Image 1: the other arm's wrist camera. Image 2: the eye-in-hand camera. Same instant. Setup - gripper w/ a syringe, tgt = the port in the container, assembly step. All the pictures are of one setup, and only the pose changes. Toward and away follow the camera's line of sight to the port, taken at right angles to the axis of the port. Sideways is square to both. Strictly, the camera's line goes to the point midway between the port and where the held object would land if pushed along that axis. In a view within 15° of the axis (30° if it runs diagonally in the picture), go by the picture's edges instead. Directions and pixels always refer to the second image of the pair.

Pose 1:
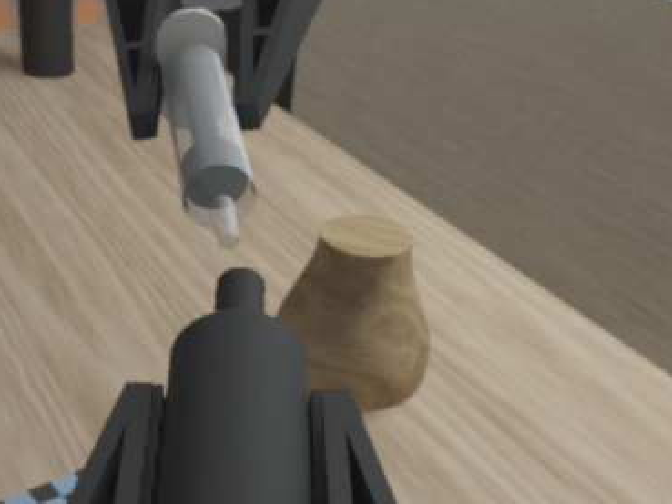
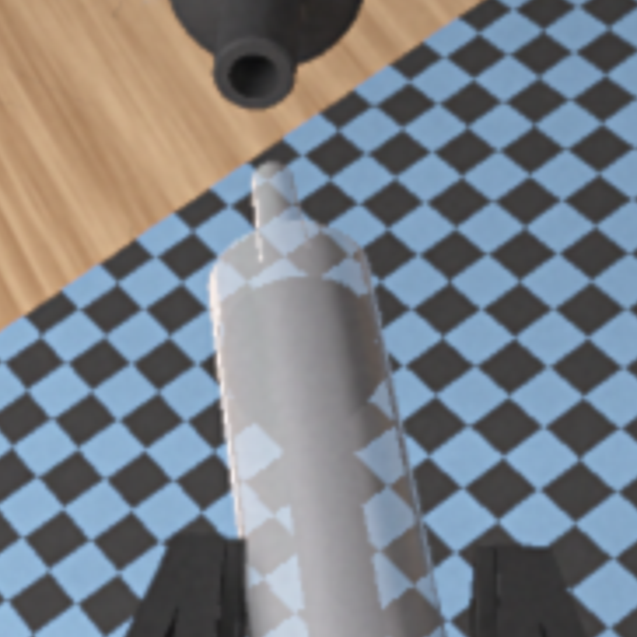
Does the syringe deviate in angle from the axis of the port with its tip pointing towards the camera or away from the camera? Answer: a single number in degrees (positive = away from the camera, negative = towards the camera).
-2

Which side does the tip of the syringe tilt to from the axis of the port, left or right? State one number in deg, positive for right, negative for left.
-10
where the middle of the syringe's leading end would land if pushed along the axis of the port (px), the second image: (281, 93)
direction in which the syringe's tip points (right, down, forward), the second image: [-0.08, -0.75, 0.66]

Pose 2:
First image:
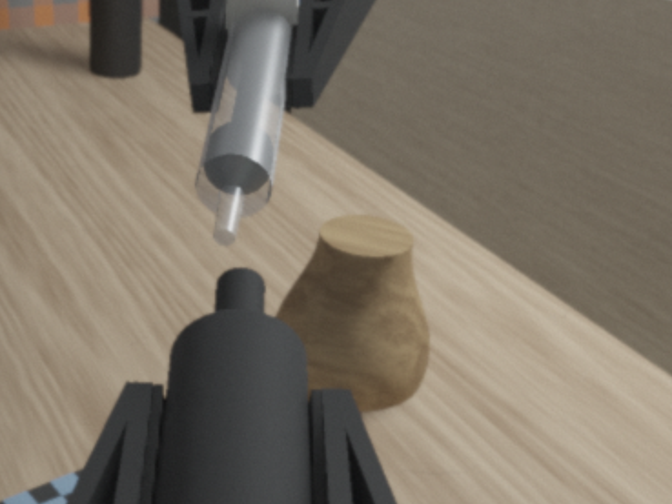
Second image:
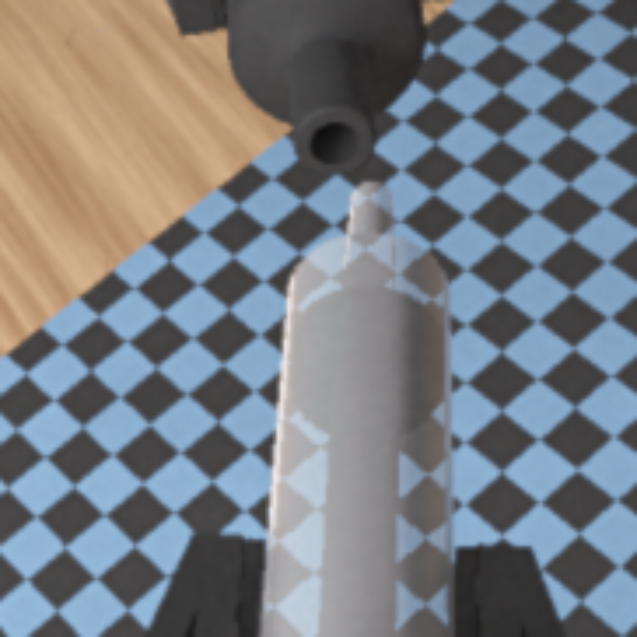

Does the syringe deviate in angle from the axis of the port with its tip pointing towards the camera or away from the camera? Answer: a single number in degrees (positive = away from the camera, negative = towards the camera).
1

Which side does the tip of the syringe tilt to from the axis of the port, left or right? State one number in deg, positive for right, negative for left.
5
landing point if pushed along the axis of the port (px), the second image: (365, 130)
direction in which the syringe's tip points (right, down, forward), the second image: [0.08, -0.71, 0.70]

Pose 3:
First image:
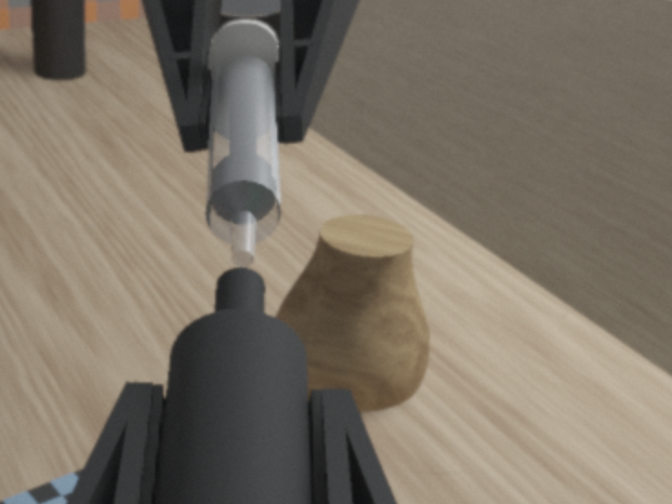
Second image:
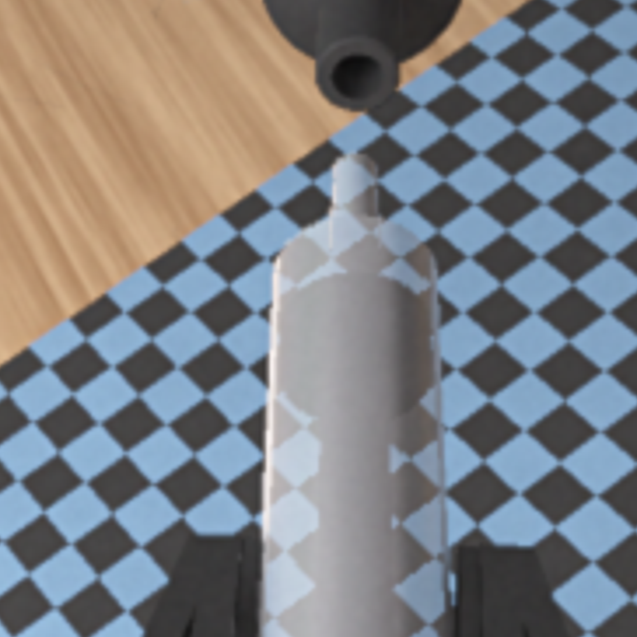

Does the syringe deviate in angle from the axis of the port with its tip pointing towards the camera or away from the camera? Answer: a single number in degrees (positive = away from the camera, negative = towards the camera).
-4

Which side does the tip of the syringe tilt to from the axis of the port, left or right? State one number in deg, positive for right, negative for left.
-2
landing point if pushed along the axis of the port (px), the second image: (357, 105)
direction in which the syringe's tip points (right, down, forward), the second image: [0.05, -0.76, 0.64]

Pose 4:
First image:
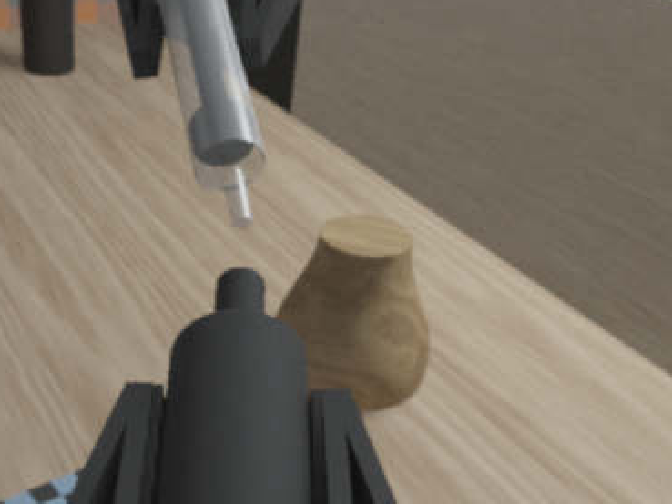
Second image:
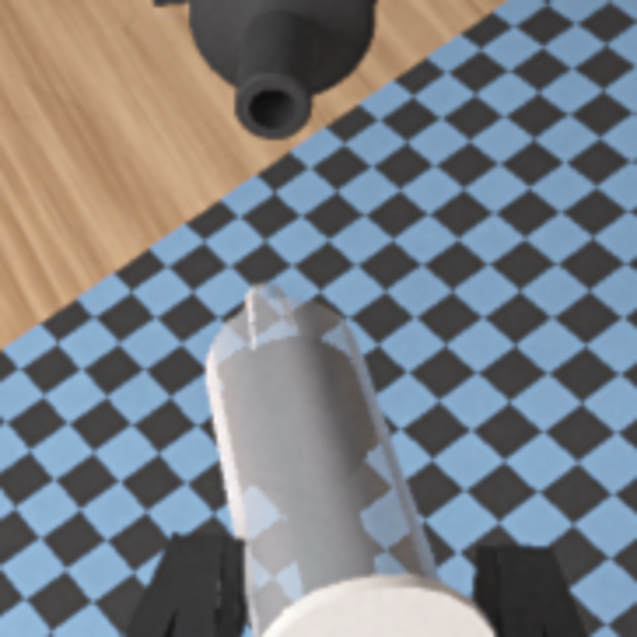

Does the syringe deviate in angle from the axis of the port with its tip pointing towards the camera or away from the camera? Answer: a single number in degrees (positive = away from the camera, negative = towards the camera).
15

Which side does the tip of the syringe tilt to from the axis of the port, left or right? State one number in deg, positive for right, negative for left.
-9
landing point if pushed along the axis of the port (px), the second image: (279, 155)
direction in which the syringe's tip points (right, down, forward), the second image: [-0.09, -0.52, 0.85]

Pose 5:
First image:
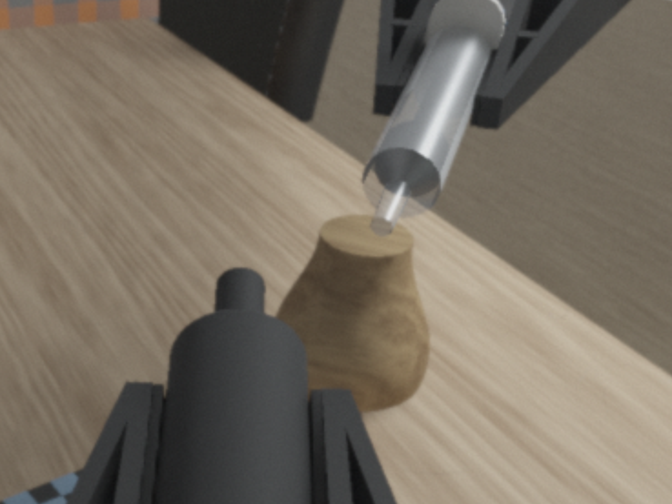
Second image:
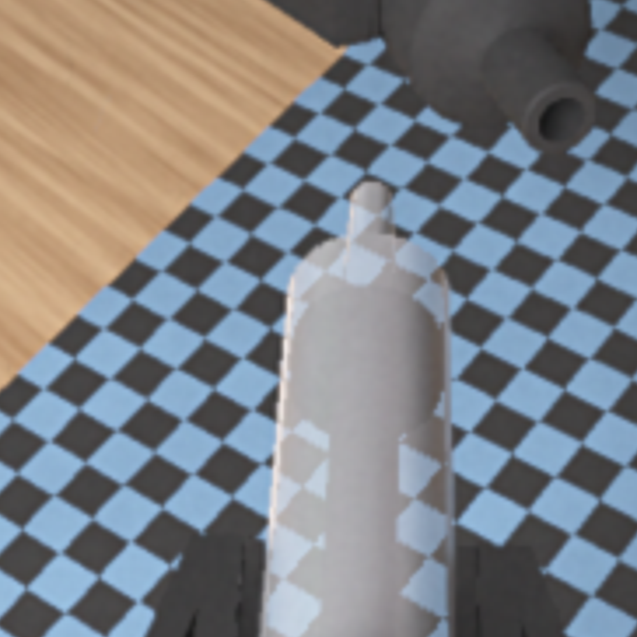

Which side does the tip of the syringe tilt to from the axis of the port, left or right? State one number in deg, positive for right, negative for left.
18
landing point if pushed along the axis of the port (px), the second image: (336, 136)
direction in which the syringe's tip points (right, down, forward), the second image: [0.08, -0.71, 0.70]
